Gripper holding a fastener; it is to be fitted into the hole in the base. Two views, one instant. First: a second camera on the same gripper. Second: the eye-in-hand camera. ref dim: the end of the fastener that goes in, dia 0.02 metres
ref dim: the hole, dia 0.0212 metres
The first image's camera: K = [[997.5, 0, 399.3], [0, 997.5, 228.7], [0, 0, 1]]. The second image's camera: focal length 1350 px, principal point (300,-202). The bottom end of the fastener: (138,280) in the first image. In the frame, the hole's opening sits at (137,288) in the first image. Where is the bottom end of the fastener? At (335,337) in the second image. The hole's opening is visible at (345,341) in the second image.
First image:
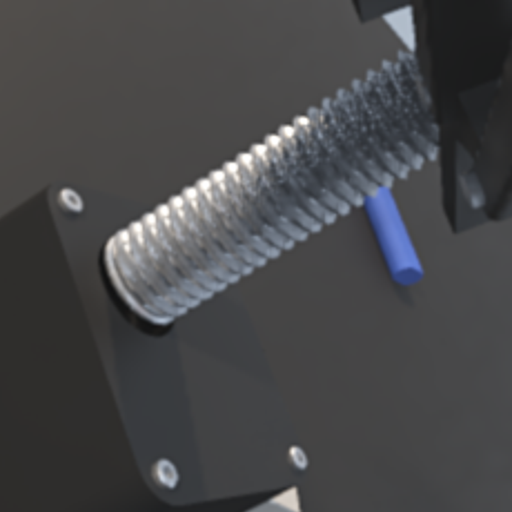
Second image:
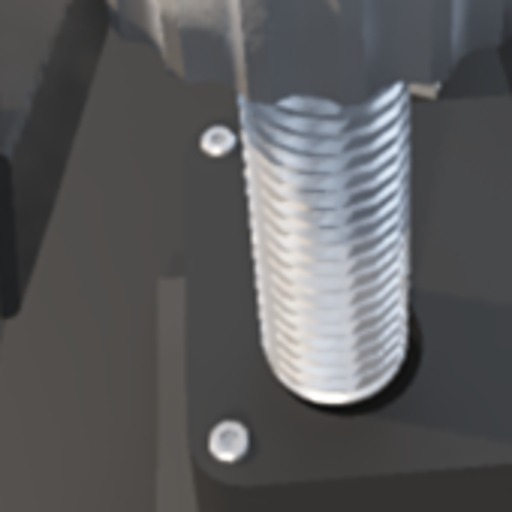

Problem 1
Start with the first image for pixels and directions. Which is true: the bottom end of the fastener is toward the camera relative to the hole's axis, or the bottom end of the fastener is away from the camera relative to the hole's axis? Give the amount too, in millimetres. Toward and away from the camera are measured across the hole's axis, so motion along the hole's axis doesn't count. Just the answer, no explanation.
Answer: away, 0.9 mm

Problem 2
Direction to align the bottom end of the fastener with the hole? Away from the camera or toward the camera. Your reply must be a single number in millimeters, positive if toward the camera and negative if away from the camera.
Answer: 0.9

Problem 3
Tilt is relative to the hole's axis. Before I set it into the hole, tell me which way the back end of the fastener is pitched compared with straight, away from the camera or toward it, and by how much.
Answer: Away from the camera by 2°
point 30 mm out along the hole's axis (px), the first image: (262,211)
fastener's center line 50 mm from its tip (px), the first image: (351,147)
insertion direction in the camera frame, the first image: [-0.83, 0.48, 0.26]
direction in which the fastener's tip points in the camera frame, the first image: [-0.83, 0.50, 0.24]
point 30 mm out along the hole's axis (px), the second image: (346,209)
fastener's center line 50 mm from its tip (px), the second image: (324,92)
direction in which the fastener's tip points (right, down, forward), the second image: [0.04, 0.80, 0.60]
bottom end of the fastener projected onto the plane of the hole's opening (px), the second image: (335,339)
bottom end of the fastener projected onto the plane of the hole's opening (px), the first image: (136,281)

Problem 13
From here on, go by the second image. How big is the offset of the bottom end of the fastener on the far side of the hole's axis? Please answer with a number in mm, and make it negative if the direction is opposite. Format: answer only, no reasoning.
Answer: 0.2
